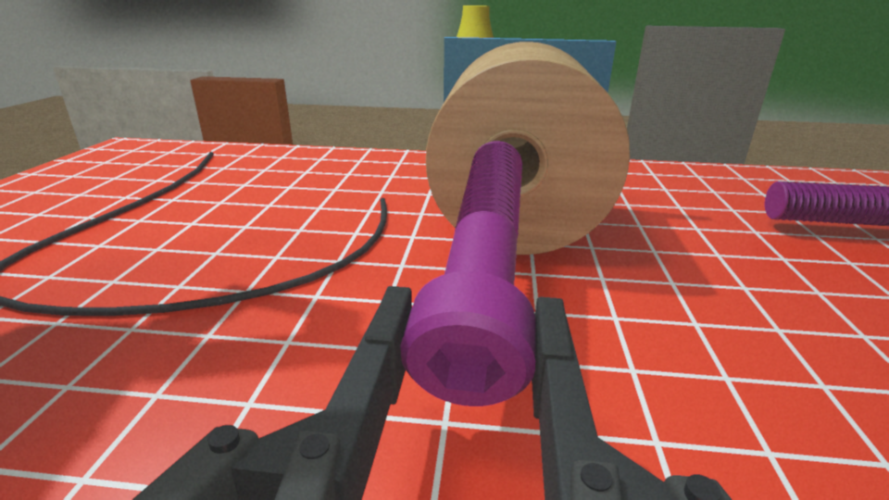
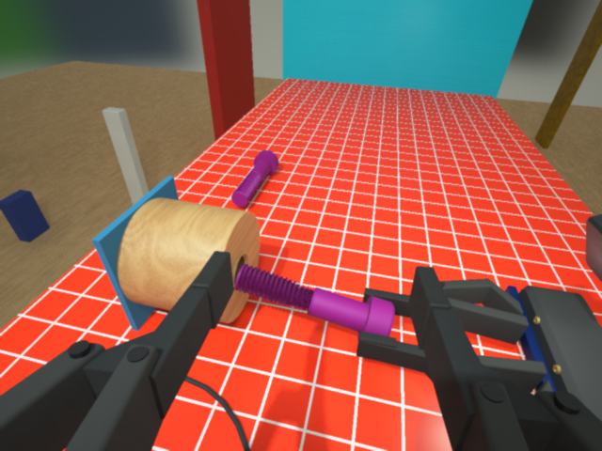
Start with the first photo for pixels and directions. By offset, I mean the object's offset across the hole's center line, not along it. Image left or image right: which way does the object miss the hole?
Image left

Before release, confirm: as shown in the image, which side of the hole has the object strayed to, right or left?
Left

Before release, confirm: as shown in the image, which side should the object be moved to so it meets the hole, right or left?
Right

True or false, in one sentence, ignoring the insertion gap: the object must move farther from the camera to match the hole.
True, it must move farther from the camera.

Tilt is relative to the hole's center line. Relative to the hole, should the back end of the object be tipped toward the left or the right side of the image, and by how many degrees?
Toward the right side, 2 degrees

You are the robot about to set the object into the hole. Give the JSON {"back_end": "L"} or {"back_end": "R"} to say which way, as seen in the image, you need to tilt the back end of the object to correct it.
{"back_end": "R"}

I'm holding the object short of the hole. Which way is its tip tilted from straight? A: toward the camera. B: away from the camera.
A
